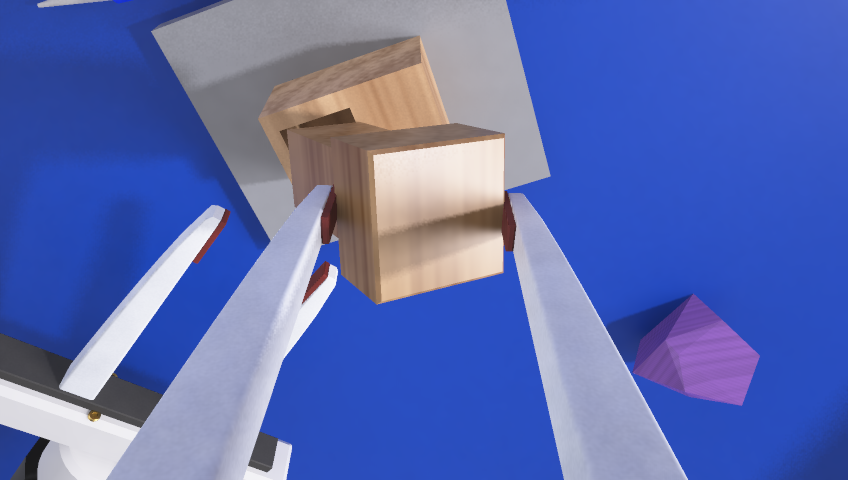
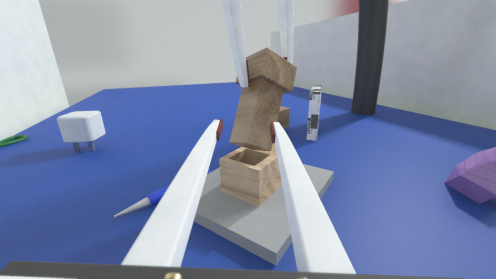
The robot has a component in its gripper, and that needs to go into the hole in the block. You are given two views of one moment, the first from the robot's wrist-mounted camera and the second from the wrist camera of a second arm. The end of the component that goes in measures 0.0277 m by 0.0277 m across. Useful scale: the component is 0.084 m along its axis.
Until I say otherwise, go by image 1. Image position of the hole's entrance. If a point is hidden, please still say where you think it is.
(329, 152)
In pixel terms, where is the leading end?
(326, 163)
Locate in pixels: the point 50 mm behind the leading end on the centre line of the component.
(386, 191)
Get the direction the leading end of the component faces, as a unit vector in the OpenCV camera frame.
[-0.48, -0.27, 0.83]
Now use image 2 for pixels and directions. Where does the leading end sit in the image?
(249, 147)
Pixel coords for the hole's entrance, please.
(249, 156)
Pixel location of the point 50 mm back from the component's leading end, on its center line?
(261, 95)
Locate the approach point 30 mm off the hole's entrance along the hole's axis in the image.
(249, 125)
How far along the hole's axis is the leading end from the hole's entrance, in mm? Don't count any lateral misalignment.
9 mm
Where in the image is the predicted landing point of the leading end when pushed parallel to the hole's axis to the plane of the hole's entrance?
(250, 156)
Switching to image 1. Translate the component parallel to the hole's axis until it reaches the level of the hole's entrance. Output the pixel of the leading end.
(329, 152)
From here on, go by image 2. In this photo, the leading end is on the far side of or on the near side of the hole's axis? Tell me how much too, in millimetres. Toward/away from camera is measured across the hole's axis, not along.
0 mm
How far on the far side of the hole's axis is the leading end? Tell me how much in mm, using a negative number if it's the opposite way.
0
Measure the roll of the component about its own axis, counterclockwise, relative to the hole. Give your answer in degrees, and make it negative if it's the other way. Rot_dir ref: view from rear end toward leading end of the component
-21
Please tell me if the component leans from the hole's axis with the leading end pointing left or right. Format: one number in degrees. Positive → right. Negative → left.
-13
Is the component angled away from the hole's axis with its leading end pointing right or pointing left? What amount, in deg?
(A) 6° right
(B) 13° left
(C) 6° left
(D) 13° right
B
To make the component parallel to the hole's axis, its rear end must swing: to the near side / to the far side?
near side
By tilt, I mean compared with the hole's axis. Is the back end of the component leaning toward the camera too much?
No
